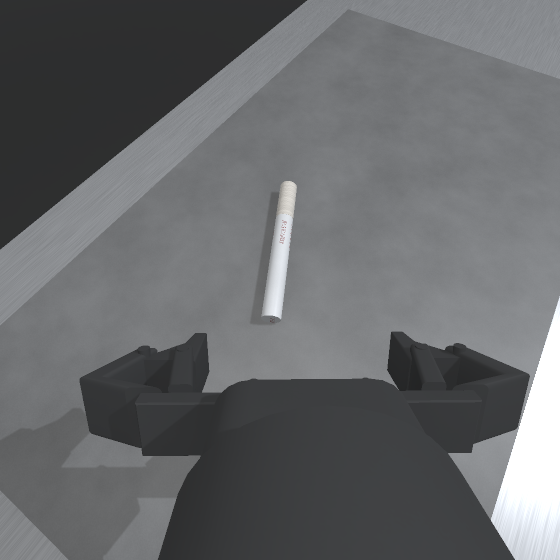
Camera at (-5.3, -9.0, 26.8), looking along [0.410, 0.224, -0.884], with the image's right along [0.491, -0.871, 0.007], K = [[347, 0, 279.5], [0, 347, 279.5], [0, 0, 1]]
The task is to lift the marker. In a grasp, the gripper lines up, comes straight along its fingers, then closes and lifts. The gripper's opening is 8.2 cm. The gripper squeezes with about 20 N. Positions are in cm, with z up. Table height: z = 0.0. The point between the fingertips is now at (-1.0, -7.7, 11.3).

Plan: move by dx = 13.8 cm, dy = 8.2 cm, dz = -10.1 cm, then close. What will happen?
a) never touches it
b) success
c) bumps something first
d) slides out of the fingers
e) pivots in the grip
b

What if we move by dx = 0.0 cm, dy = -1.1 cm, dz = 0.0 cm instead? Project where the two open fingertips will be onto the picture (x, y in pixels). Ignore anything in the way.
(229, 365) and (412, 363)

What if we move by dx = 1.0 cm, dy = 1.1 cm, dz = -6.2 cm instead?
(220, 357) and (350, 356)

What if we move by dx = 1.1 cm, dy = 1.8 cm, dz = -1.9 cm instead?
(199, 327) and (355, 326)

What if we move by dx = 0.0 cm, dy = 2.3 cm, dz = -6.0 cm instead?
(194, 362) and (327, 361)
